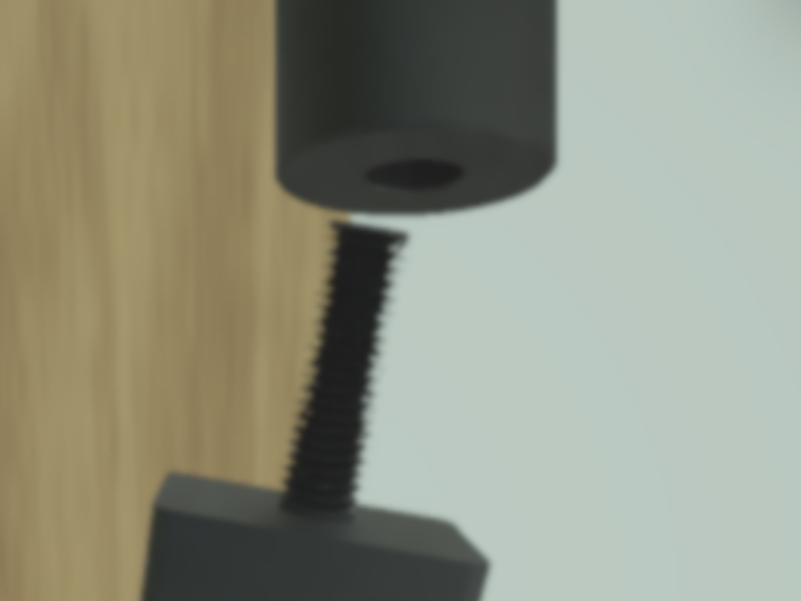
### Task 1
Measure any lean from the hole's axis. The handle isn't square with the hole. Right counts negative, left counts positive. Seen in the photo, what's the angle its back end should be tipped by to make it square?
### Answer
-11°

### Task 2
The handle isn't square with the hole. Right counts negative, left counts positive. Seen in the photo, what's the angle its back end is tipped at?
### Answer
11°

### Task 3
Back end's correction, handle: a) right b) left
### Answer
a

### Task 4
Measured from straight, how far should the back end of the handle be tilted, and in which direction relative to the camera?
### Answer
13°, toward the camera

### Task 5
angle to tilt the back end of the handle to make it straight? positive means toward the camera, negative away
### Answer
+13°

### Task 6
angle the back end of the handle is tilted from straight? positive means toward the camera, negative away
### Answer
-13°

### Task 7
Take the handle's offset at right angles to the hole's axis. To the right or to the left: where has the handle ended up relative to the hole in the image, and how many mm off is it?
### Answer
To the left, 3.1 mm

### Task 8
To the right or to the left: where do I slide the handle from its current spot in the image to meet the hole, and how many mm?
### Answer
To the right, 3.1 mm

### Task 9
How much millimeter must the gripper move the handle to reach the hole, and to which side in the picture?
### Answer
3.1 mm to the right

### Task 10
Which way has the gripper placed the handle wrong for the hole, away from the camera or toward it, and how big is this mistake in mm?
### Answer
Toward the camera, 3.6 mm.

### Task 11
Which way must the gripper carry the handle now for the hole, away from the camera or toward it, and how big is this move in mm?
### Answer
Away from the camera, 3.6 mm.
